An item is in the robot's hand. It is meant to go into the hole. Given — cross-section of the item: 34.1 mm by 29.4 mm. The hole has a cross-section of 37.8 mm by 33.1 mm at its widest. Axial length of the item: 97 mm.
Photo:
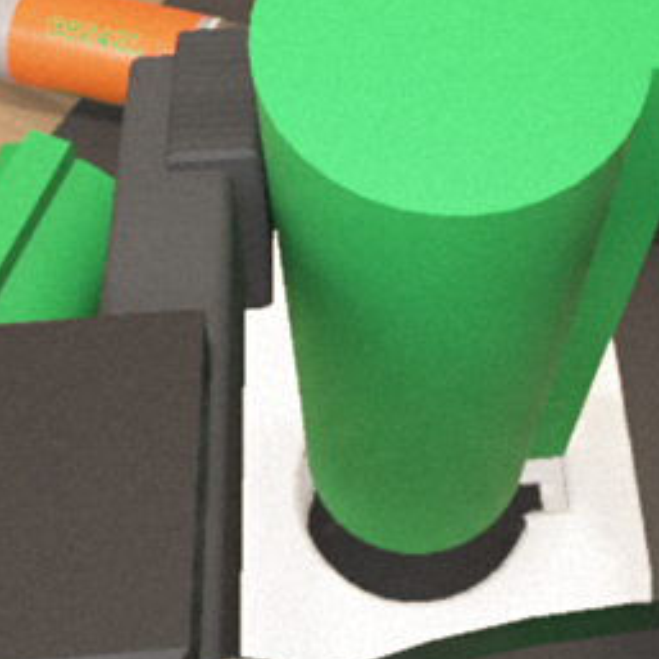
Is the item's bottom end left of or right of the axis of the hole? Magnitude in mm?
0 mm
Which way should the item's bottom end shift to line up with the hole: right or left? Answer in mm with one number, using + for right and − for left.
0
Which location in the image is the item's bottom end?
(416, 440)
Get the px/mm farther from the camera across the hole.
7.1
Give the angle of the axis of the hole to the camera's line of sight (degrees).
16
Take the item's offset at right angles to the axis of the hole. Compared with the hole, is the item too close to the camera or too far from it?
Too far
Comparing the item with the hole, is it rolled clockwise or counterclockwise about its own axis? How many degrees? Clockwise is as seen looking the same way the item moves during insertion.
0 deg
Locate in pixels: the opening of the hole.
(416, 479)
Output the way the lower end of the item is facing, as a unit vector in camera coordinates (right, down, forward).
[-0.06, 0.52, 0.85]
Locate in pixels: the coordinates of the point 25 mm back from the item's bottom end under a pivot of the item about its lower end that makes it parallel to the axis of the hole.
(422, 375)
